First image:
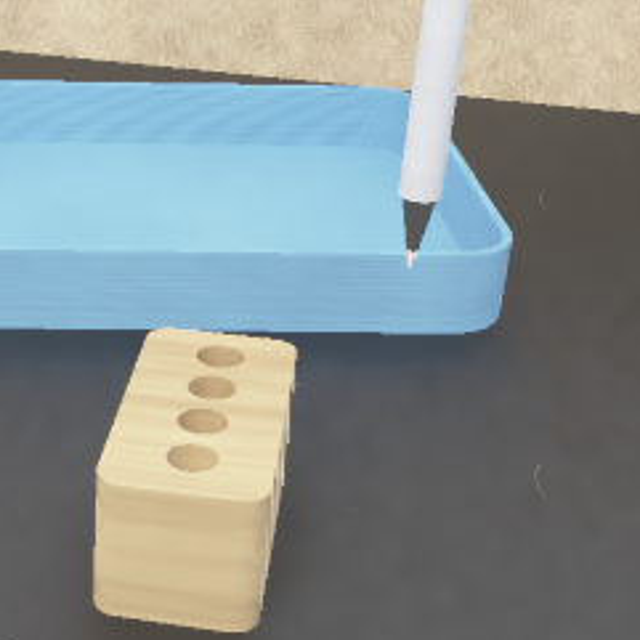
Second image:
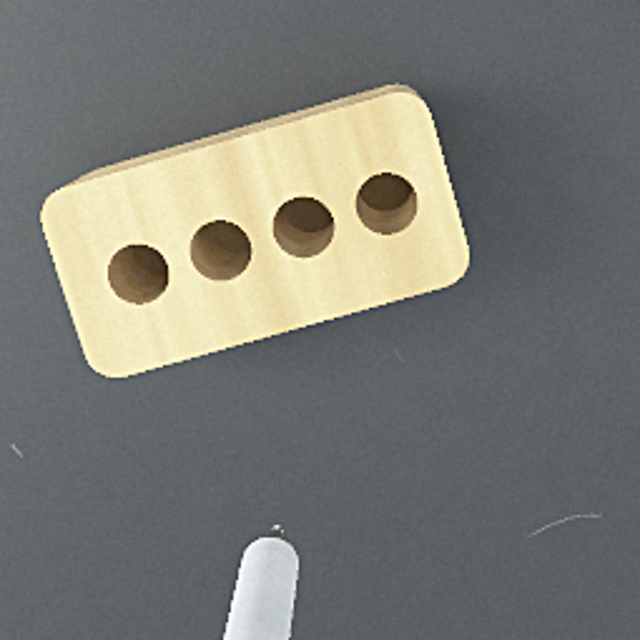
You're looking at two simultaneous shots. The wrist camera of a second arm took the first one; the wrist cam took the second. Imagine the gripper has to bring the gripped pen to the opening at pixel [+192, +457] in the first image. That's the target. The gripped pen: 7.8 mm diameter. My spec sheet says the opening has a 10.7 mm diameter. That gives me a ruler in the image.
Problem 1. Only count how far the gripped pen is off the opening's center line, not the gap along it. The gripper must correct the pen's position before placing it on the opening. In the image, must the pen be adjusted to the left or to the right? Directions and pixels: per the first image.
To the left

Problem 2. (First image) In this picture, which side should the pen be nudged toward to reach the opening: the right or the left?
It should be nudged toward the left.

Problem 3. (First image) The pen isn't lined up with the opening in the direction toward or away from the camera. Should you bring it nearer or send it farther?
Nearer

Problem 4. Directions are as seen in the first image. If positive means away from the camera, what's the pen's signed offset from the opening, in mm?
+15.0 mm
